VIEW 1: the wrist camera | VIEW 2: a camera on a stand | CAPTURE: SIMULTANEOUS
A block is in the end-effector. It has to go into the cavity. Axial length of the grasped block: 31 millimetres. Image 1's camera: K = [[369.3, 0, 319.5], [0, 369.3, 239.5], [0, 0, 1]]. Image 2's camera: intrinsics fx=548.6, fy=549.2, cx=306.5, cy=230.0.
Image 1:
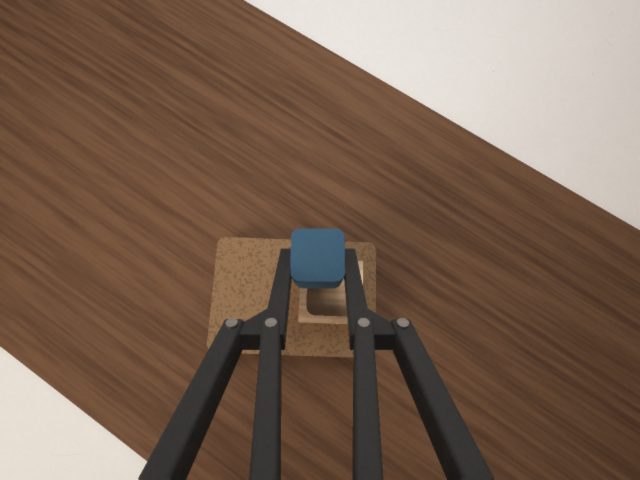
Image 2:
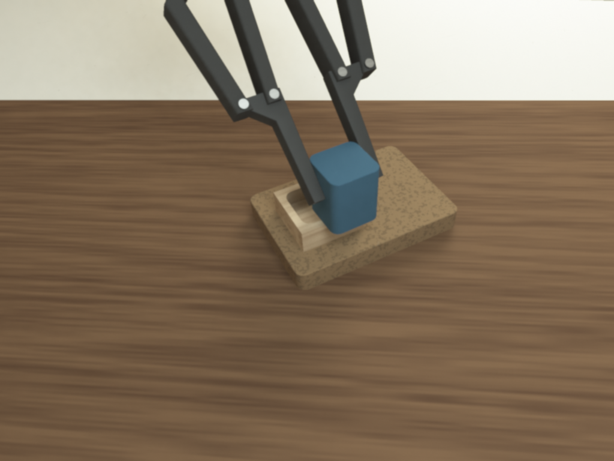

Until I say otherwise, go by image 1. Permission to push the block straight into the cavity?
Not yet. Turn the block 2° clockwise, as seen from its top. Shift the block 7 mm to the right and 14 mm toward the bottom of the picture. Then slide it straight in.
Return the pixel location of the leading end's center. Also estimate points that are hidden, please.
(318, 265)
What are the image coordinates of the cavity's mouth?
(331, 291)
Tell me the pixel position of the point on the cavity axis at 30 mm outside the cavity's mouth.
(334, 285)
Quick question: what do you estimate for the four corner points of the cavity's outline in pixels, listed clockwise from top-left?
(308, 265), (356, 267), (355, 316), (305, 315)
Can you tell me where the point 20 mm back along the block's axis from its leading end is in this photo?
(317, 258)
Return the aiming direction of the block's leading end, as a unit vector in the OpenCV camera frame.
[0.00, 0.23, 0.97]
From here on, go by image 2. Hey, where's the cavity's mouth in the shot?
(317, 200)
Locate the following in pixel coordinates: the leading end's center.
(343, 211)
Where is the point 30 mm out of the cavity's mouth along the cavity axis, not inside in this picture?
(314, 153)
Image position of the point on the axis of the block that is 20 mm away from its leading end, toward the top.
(343, 180)
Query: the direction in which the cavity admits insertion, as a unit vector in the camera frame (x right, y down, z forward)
[0.06, 0.70, 0.72]
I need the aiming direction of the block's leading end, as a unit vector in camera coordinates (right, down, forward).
[0.05, 0.70, 0.71]
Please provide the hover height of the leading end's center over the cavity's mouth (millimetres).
0
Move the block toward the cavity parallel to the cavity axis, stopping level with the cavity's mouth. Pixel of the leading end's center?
(343, 212)
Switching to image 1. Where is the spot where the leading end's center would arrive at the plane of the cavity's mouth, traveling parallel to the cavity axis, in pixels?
(318, 265)
